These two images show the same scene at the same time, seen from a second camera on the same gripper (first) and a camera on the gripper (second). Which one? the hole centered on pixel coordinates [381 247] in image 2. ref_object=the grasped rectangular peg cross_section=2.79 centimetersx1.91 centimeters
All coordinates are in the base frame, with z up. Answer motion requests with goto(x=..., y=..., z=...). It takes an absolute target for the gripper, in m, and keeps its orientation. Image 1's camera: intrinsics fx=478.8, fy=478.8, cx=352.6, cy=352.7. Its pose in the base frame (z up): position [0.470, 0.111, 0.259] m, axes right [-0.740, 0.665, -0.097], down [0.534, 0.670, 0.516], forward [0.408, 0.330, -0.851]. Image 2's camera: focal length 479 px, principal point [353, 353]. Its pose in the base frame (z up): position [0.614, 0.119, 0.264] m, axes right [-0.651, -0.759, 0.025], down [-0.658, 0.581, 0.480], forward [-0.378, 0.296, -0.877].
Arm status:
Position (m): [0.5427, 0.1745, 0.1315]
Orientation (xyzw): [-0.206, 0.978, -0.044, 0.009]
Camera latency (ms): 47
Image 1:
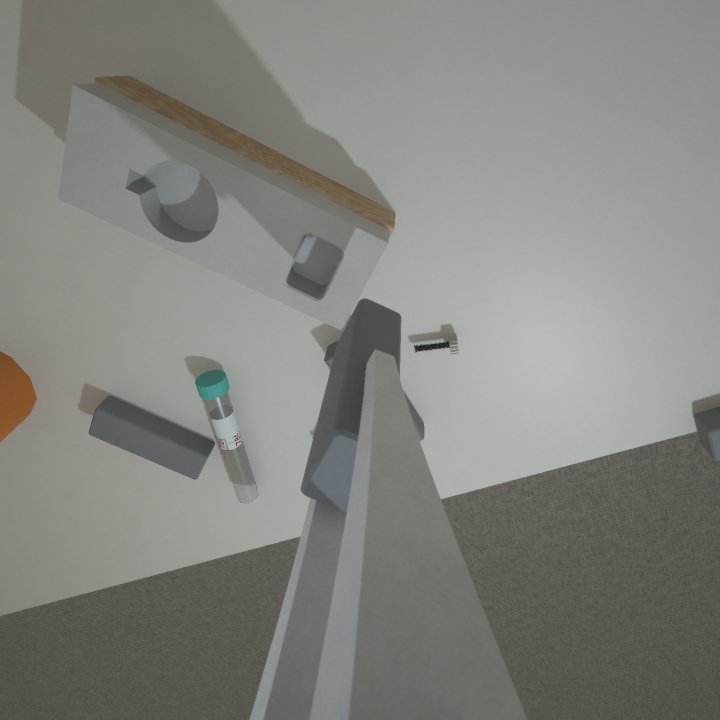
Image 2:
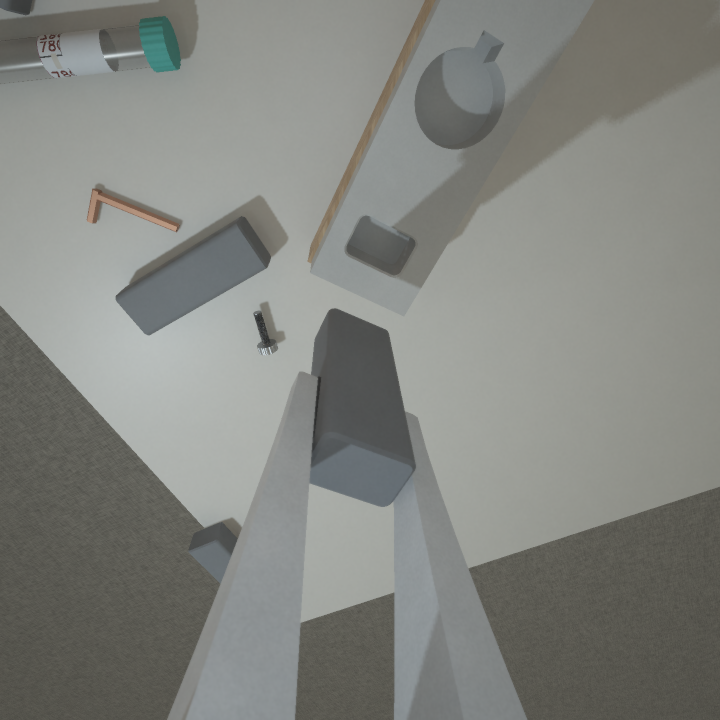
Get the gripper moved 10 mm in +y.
goto(x=0.5427, y=0.1845, z=0.1315)
